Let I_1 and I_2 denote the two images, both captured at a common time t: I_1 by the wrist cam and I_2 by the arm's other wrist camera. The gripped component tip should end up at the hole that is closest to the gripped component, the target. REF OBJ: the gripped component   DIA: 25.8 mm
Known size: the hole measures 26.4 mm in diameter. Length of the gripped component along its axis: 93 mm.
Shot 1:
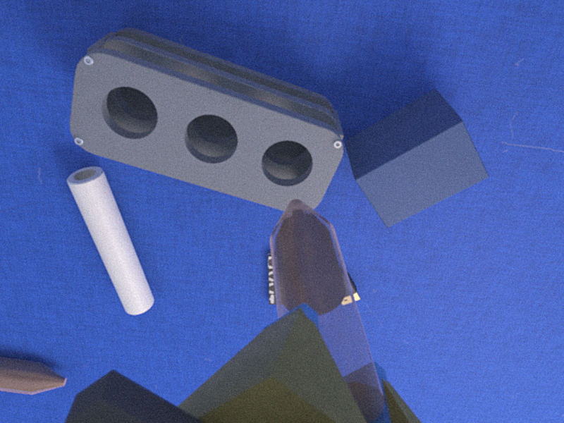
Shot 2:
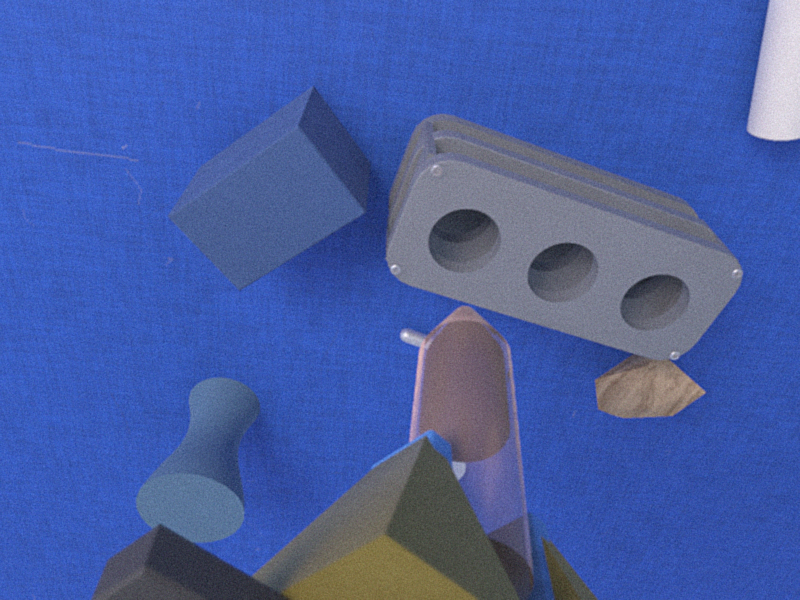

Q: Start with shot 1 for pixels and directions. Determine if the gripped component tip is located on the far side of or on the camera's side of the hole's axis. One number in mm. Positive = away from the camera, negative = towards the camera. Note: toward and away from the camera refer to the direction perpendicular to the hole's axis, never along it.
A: -2.4
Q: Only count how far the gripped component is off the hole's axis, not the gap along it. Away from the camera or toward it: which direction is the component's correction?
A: Away from the camera.
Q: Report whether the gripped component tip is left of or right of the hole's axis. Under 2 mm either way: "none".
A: right
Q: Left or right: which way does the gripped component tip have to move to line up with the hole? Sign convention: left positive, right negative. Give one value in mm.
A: 3.4
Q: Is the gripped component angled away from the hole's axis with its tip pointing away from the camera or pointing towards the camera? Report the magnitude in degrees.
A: 3° towards
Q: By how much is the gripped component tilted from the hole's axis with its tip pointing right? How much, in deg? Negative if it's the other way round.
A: -5
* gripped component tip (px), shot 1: [295, 205]
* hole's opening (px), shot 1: [287, 164]
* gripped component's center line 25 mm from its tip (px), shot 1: [303, 243]
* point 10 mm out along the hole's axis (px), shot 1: [287, 173]
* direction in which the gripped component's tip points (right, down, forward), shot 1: [-0.09, -0.60, 0.80]
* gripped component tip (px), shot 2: [464, 314]
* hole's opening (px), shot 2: [464, 241]
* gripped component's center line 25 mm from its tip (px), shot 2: [464, 362]
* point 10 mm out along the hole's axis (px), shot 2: [466, 255]
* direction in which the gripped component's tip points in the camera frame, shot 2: [0.09, -0.51, 0.85]
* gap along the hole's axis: 42.3 mm
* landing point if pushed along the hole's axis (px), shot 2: [454, 247]
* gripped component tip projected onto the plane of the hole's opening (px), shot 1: [293, 159]
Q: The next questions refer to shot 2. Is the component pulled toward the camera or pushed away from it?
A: pushed
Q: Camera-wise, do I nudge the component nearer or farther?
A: nearer
